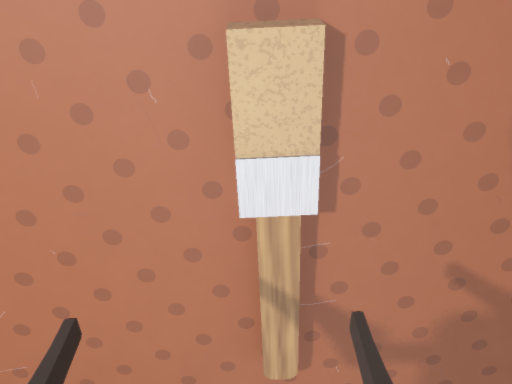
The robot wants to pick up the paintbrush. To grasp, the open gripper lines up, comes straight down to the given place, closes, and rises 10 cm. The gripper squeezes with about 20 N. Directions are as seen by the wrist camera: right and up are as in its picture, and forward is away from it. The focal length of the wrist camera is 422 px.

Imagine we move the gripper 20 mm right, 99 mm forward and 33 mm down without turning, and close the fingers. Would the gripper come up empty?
No
